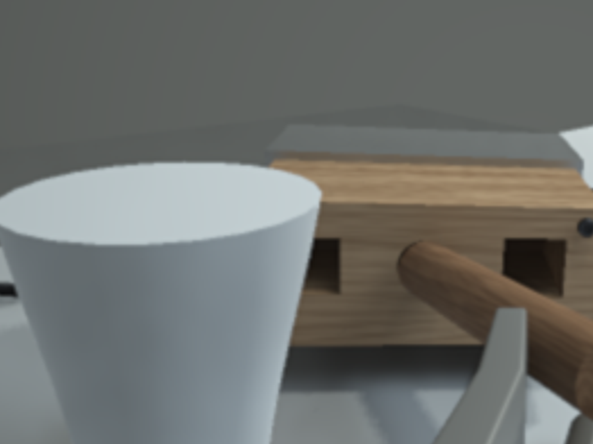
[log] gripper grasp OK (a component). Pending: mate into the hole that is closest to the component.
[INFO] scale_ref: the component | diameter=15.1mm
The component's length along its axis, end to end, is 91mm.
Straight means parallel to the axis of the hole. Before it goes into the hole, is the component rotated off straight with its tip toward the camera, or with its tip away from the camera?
It's rotated with its tip away from the camera.
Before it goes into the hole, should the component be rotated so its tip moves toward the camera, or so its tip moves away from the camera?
It should be rotated so its tip moves toward the camera.
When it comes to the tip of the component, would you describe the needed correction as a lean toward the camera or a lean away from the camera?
Toward
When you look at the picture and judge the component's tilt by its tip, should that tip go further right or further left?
The tip should go further right.
